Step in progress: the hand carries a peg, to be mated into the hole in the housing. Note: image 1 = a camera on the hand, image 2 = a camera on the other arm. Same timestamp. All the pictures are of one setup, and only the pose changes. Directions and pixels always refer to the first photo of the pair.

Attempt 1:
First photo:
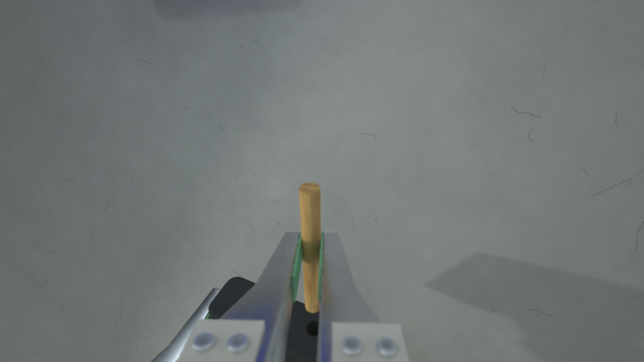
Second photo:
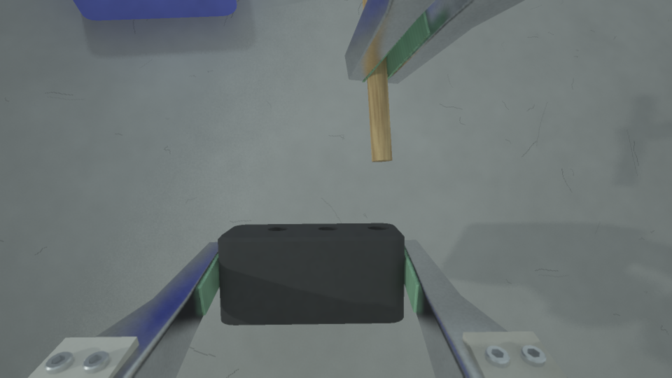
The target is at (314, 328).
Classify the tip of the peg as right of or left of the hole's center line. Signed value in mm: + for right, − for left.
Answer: +0.1
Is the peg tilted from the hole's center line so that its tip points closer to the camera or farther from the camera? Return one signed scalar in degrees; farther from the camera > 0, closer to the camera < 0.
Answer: -6
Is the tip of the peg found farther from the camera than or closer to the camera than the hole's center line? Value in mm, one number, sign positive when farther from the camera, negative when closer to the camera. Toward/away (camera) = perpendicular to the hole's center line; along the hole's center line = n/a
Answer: -2.5
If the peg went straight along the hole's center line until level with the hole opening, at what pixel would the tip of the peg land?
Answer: (314, 332)

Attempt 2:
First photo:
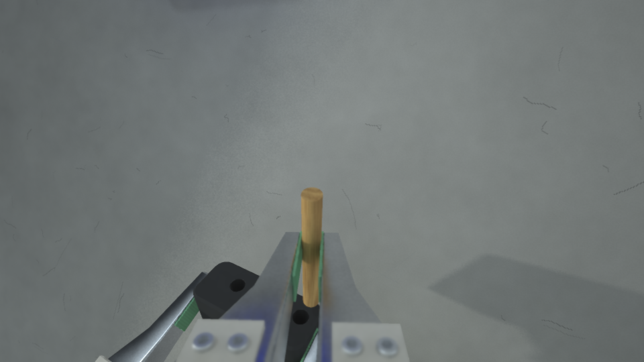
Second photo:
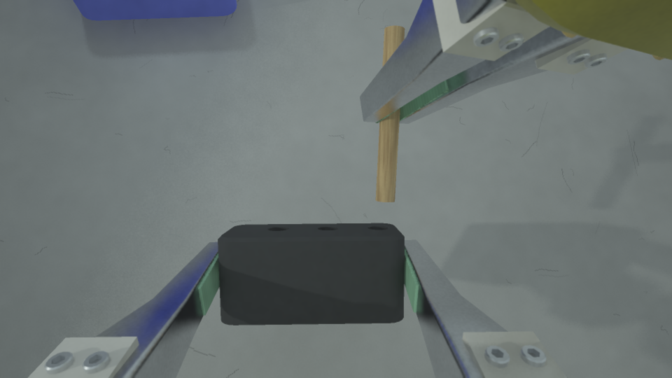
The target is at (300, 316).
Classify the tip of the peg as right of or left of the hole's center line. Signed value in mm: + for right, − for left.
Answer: +5.7
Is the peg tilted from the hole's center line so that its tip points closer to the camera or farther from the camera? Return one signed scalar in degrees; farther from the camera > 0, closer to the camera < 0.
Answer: +3
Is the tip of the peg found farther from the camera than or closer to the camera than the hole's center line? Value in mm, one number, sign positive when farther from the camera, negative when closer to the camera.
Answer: +2.1
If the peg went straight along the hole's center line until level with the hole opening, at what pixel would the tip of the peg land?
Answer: (311, 311)

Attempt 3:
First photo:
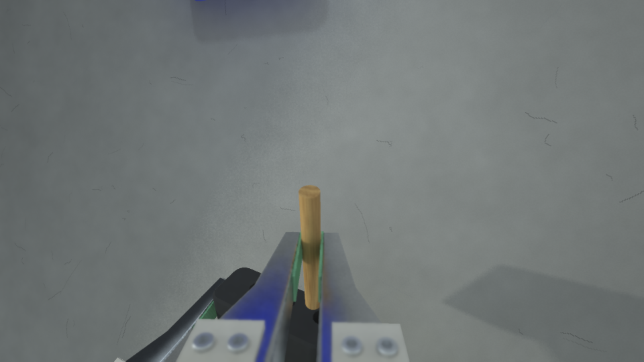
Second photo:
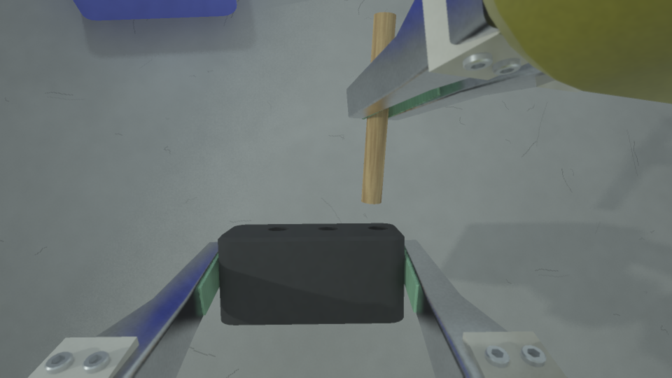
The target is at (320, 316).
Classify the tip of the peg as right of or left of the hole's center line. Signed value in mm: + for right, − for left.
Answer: -3.6
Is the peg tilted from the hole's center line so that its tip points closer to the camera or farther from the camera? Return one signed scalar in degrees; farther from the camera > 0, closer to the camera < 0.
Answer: +7
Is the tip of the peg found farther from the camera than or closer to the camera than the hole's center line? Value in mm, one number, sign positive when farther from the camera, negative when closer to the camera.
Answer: -0.2
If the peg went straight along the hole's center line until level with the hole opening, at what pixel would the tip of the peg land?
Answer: (313, 317)

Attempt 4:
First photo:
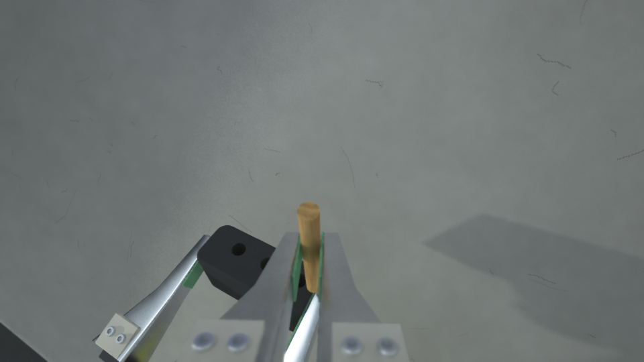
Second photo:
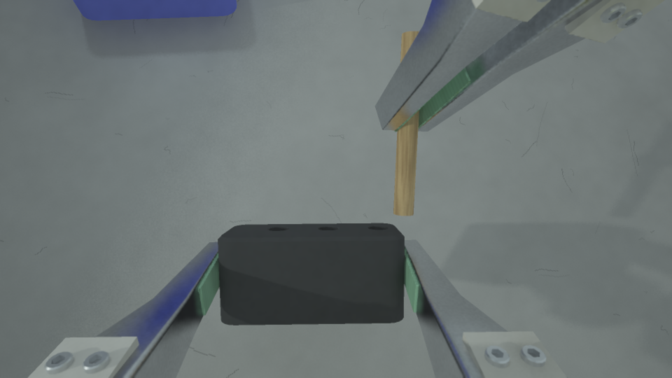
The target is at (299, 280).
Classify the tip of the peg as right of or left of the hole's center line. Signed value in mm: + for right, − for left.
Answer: +7.6
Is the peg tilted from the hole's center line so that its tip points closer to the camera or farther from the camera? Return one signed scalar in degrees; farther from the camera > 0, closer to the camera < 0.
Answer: +4
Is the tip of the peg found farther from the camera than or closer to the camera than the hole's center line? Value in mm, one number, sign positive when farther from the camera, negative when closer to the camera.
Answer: -6.5
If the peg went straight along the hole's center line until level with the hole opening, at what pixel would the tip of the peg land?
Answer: (314, 289)
